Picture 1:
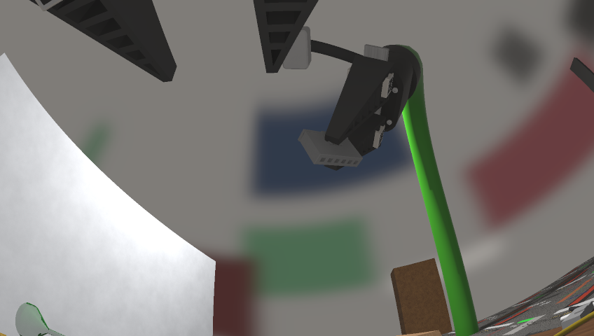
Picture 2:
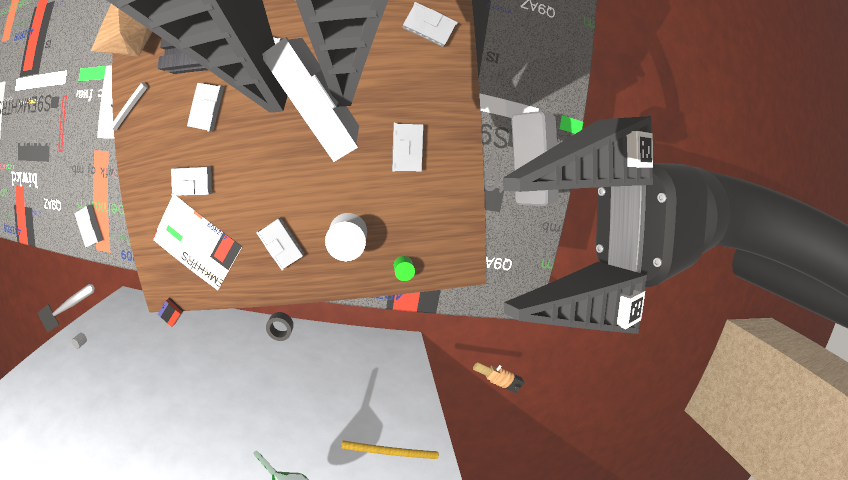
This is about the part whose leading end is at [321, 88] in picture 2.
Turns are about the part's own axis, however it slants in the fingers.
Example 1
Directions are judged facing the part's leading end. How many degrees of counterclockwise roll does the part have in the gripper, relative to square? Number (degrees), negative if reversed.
-28
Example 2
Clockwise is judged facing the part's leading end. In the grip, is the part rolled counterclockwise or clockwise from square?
clockwise
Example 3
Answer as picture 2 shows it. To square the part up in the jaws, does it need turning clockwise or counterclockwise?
clockwise
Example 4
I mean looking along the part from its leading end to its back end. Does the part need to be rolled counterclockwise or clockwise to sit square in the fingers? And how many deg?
counterclockwise, 28°
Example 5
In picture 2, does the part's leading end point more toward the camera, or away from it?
away
